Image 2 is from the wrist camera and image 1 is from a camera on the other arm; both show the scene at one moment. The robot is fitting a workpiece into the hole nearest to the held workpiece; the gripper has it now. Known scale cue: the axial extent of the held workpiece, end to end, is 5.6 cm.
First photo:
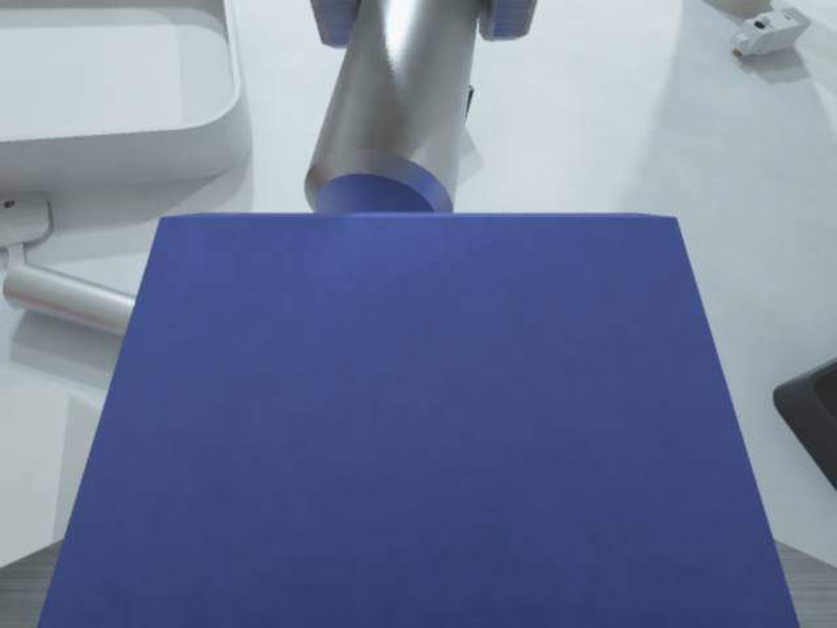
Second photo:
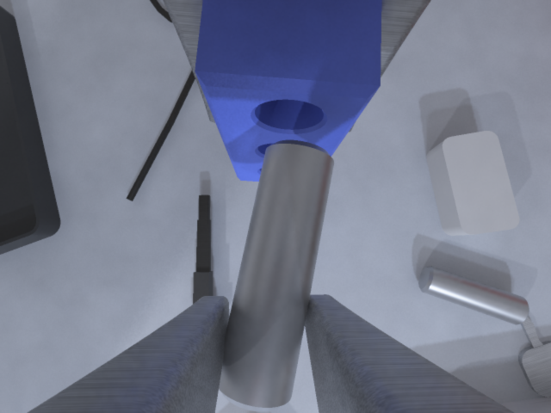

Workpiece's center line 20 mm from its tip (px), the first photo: (403, 94)
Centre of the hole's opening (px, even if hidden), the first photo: (406, 286)
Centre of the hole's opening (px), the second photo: (288, 119)

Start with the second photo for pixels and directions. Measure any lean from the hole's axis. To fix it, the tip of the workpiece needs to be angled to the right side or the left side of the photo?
It needs to be angled to the left side.

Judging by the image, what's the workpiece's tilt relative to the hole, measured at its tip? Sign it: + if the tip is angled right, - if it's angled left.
8°
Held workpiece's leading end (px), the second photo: (300, 151)
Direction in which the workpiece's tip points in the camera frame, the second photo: [0.20, -0.97, 0.14]
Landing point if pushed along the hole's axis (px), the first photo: (372, 284)
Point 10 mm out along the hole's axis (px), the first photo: (407, 209)
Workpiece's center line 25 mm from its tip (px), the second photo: (280, 252)
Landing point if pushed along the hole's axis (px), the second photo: (302, 119)
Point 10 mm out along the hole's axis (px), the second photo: (286, 157)
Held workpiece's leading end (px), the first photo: (376, 217)
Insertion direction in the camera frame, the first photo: [0.00, 0.91, -0.42]
